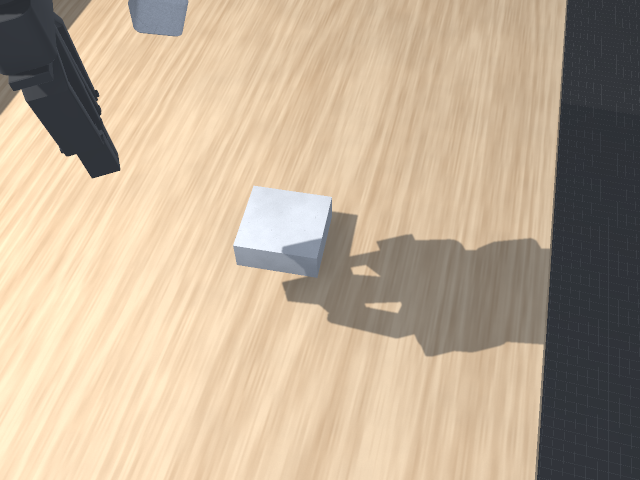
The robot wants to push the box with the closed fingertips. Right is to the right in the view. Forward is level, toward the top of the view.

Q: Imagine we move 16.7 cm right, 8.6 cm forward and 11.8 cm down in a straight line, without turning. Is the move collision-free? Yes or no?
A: Yes
